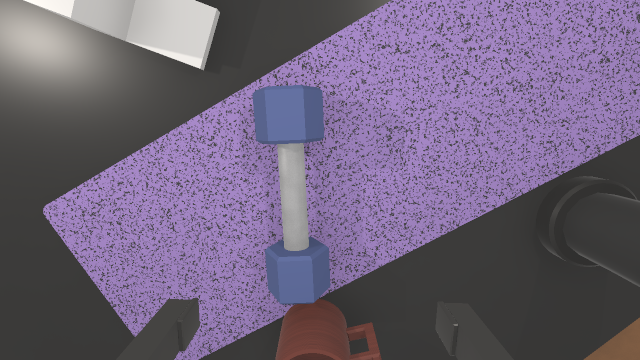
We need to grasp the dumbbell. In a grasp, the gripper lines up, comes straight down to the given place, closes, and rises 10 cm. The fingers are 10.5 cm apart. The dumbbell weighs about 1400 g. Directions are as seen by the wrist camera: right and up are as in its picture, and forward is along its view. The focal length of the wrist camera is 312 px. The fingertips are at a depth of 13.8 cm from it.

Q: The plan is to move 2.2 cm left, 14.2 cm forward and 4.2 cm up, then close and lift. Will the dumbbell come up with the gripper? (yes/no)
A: no

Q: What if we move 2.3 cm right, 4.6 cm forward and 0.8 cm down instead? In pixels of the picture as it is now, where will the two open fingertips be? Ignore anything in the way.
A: (268, 293) and (445, 295)

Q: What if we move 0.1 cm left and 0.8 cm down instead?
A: (197, 329) and (434, 332)

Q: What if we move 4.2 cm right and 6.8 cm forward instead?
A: (302, 268) and (461, 270)

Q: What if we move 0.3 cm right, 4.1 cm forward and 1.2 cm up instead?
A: (231, 260) and (413, 263)
